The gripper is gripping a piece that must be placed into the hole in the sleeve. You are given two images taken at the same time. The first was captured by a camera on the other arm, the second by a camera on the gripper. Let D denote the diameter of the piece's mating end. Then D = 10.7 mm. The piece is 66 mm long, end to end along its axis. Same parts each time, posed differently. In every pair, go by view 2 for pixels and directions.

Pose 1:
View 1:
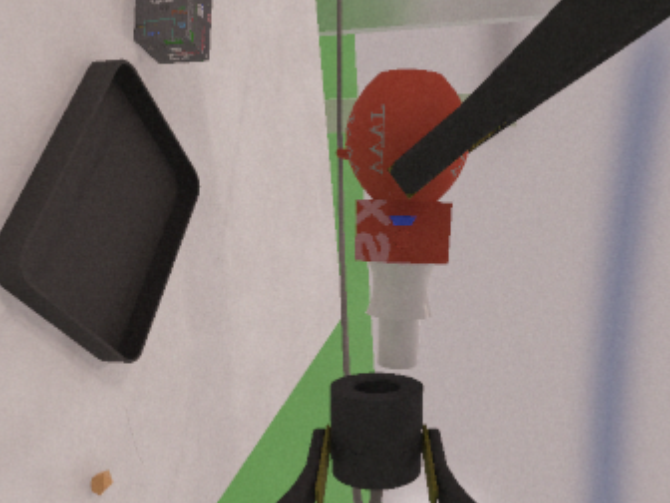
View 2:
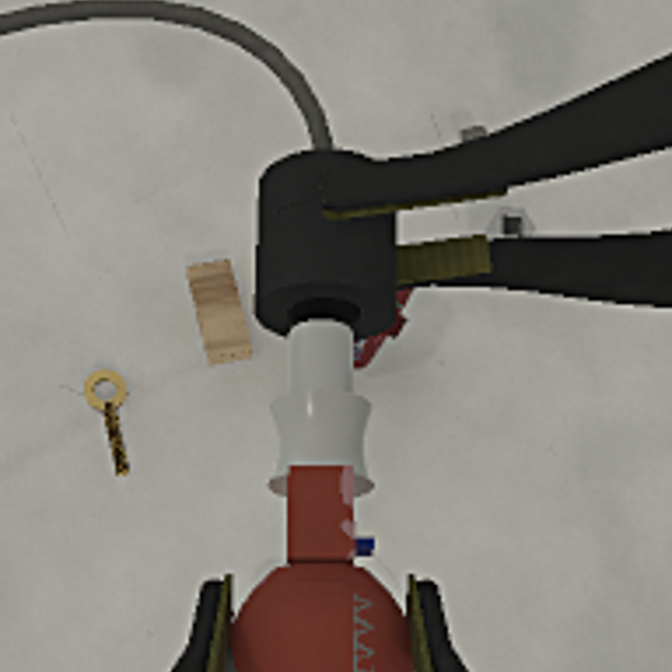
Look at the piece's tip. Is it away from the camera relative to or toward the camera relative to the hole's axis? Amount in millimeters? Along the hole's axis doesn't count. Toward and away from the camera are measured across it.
toward, 5.3 mm

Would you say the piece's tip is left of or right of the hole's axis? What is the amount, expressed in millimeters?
left, 0.7 mm

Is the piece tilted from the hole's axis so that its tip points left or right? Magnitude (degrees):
left, 1°

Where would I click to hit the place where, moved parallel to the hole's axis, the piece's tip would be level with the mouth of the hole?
(321, 301)

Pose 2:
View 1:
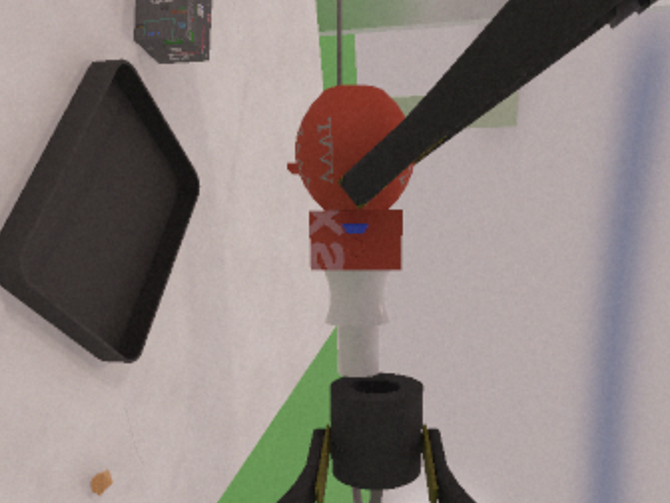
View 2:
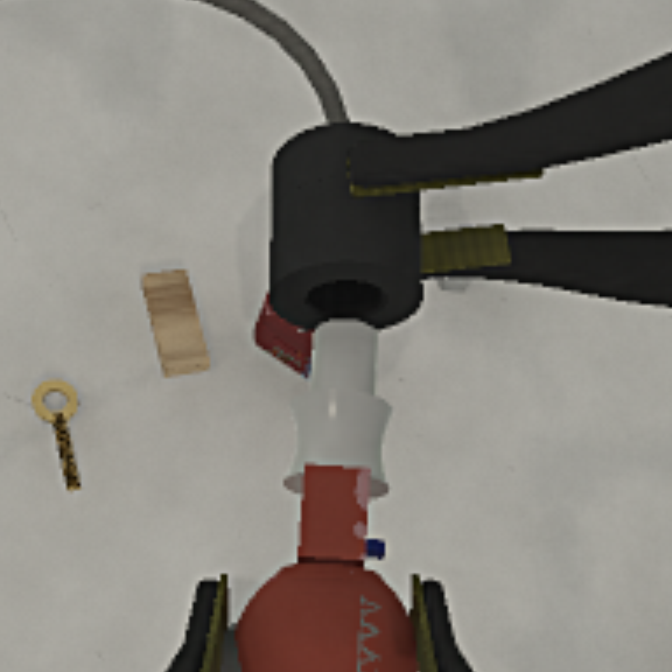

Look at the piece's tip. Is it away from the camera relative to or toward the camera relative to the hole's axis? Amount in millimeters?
away, 4.6 mm

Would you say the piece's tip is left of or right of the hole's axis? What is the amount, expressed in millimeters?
0.0 mm

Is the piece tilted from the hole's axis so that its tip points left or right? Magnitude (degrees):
right, 4°

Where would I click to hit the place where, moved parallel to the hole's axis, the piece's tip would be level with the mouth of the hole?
(346, 313)

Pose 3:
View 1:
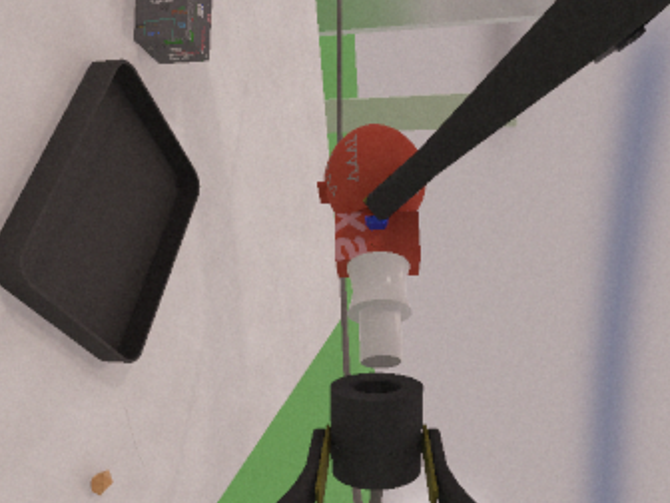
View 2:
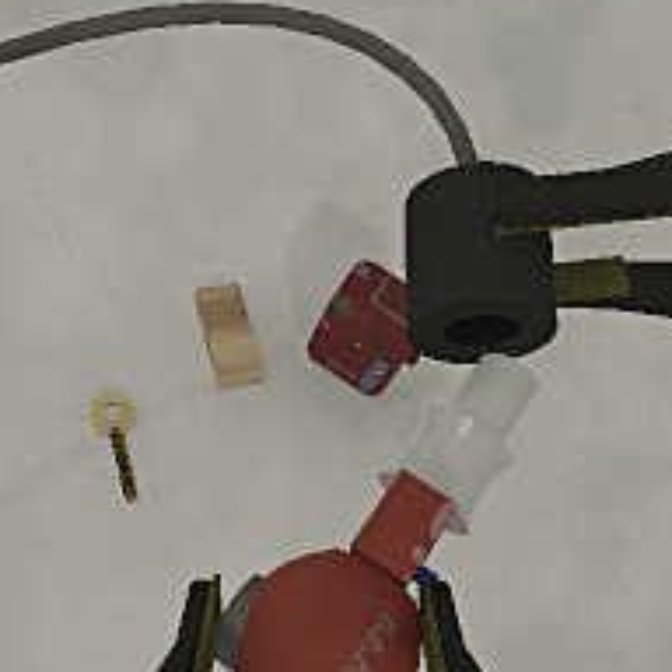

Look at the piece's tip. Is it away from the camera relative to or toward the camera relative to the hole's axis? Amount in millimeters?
toward, 0.4 mm

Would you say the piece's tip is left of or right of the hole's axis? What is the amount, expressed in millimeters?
right, 4.4 mm

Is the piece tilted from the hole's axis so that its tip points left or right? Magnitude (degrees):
right, 34°

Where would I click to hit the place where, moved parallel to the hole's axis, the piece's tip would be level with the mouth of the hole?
(508, 330)
